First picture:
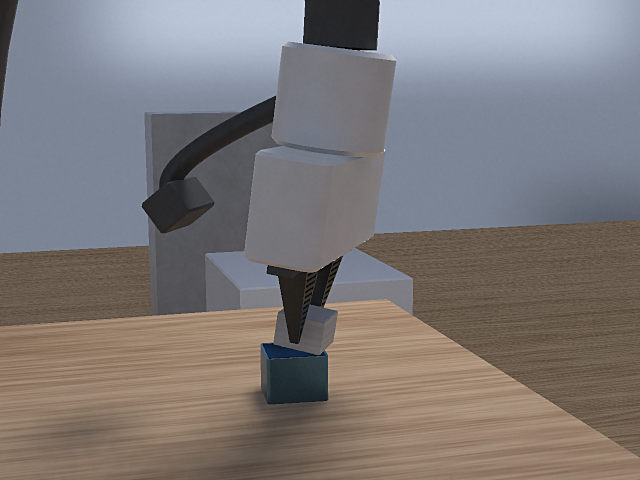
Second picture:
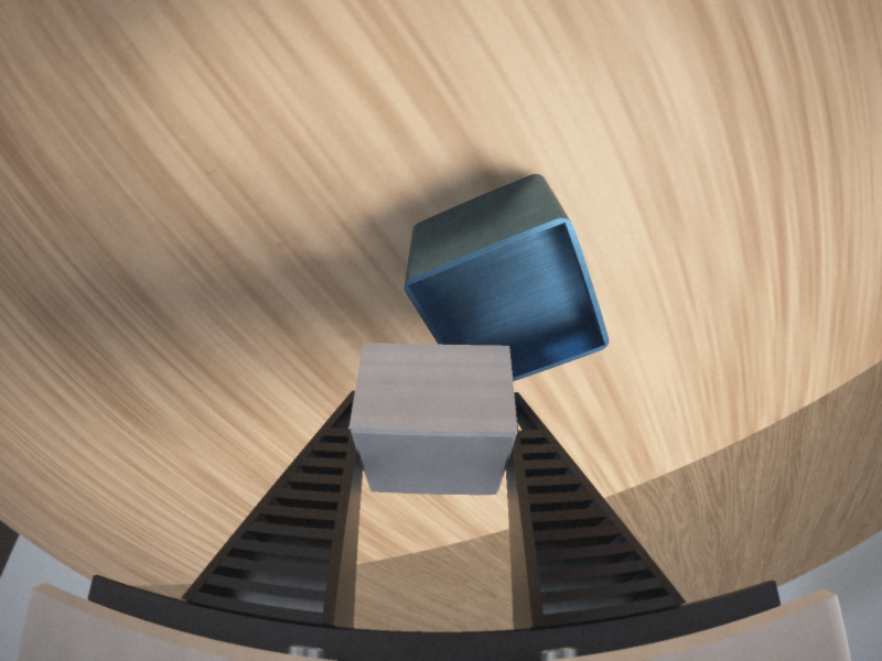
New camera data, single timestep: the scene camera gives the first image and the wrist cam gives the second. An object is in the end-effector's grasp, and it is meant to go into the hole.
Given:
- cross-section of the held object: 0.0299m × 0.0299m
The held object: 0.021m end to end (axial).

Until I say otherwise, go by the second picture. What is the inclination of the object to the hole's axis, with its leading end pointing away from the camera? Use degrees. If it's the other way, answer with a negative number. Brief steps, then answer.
If it were straight, the object would be seen about 45° from end-on
It's seen about 55° from end-on
Its tail end leans 55 - 45 = 10° farther from the camera, so its leading end points closer to the camera
Answer: -10

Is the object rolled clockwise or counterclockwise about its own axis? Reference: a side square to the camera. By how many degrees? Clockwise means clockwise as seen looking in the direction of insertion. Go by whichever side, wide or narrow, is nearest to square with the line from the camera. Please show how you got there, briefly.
Across its leading end, its midline runs from (374, 383) to (497, 385)
Square to the camera, that would run from (374, 382) to (497, 386)
So it's rolled about 1° counterclockwise
Answer: counterclockwise, 1 degree

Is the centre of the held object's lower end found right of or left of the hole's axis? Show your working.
Leading end at (436, 384), hole at (514, 317)
Gap along the axis ≈ 9.5 mm
Pushed straight in, it lands at (436, 357)
Its miss has a component of 81.0 px left
Scale that way ≈ 4.22 px/mm
Offset = 81.0 / 4.22 = 19.2 mm
Answer: left

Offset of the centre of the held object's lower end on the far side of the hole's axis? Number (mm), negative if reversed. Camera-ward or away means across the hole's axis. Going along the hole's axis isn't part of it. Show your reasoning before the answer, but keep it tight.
The second picture: leading end at (436, 384), hole at (514, 317)
The first picture: leading end at (303, 343), hole at (293, 349)
Let g be the gap along the axis, d the offset away from the second picture's camera, and s the offset to the right in the second picture
s ≈ -19.2 mm
In the second picture it looks 11.5 mm out along the axis: 0.6 g + 0.79 d + 0.12 s = 11.5
In the first picture it looks 3.5 mm out along the axis: 0.96 g - 0.05 d + 0.26 s = 3.5
Solving: g = 9.4 mm, d = 10.3 mm
Answer: +10.3

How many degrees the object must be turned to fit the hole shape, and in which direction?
27° counterclockwise

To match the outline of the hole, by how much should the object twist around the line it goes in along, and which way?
Anticlockwise, 27°.

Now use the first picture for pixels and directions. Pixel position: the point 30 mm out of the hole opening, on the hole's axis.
(292, 303)

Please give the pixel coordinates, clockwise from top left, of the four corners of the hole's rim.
(262, 343), (316, 340), (326, 355), (268, 358)

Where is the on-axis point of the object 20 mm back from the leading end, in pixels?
(308, 313)

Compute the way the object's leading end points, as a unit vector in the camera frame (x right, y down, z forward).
[-0.15, 0.96, 0.22]

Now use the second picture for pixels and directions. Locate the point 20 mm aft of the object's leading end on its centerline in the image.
(433, 463)

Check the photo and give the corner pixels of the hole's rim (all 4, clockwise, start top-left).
(407, 285), (565, 222), (605, 345), (473, 391)

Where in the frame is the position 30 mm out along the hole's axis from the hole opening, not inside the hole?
(533, 416)

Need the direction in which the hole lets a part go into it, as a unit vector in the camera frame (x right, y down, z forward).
[0.01, -0.62, 0.79]

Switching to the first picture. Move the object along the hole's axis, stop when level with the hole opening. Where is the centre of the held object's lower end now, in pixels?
(303, 358)

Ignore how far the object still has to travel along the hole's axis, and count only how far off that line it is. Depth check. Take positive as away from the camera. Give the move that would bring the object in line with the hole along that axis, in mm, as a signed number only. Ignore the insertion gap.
+20.8

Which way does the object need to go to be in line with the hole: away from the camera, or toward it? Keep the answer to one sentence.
It needs to go away from the camera.
